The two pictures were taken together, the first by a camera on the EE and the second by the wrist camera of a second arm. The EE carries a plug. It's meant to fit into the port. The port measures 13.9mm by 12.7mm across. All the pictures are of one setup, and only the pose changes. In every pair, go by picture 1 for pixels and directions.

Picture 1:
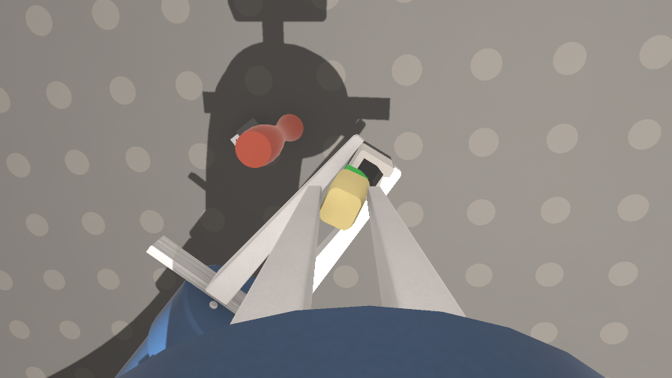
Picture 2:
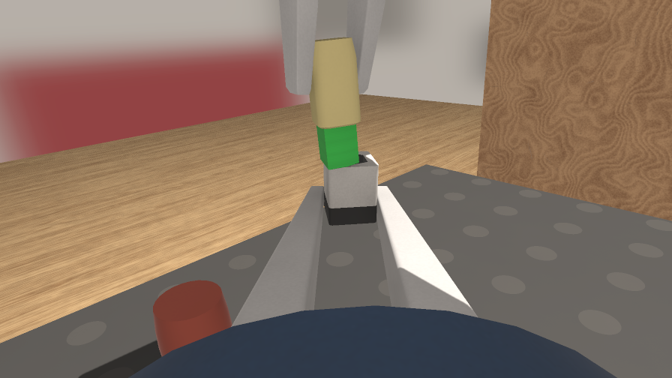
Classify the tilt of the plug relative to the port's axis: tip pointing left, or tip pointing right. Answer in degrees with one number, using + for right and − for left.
5

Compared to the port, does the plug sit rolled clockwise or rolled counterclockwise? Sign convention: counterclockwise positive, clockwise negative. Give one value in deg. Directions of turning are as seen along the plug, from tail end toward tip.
7

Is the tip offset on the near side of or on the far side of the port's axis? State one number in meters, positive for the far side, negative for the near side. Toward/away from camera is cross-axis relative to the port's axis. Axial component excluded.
0.0029

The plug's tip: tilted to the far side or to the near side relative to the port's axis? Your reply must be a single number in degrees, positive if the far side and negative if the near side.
2
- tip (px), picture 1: (353, 181)
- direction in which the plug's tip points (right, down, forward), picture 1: [0.15, -0.28, 0.95]
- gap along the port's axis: 0.0007 m

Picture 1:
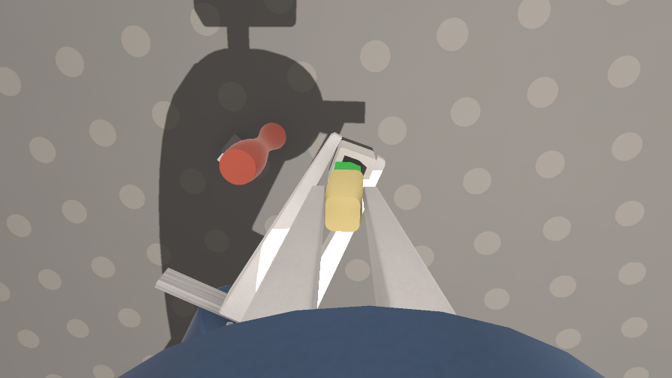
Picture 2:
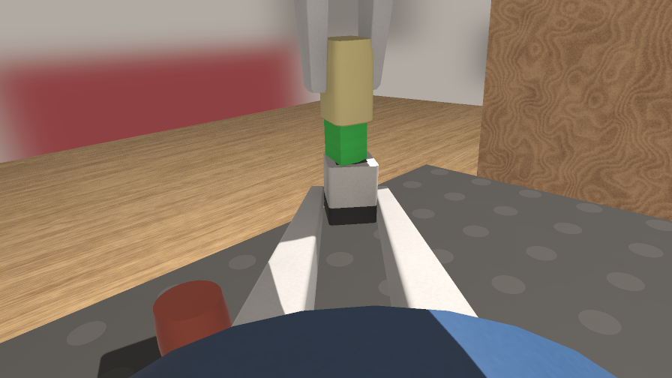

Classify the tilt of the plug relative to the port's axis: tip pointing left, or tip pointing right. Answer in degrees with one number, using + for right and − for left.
4

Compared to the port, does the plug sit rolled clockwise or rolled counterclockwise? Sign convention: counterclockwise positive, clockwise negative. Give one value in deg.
19

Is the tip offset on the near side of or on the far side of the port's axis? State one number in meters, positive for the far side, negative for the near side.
0.0010

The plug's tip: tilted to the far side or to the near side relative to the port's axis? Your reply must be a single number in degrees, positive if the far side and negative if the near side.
-3
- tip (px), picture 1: (348, 174)
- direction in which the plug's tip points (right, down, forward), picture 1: [0.06, -0.41, 0.91]
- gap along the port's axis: 0.0011 m

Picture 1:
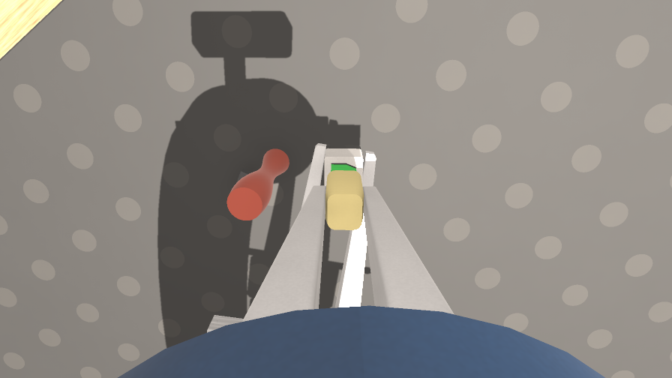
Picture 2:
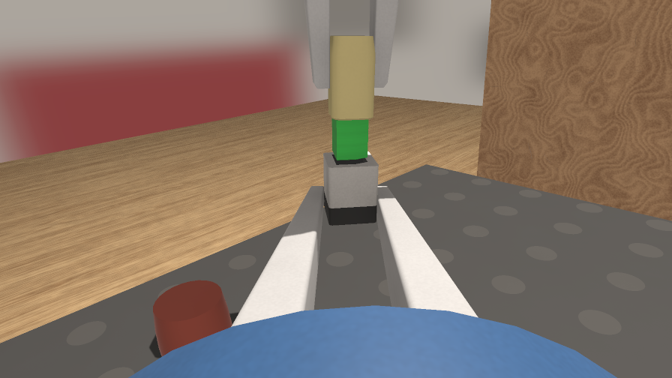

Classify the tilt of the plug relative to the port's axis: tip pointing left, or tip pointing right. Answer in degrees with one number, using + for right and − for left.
0

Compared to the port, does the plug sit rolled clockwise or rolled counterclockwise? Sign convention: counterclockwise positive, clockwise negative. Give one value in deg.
0

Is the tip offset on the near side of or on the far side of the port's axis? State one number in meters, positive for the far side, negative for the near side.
0.0000

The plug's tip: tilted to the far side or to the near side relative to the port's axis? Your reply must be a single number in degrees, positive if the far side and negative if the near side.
0
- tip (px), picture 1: (343, 177)
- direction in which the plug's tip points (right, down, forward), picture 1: [-0.01, -0.36, 0.93]
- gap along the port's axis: 0.0016 m
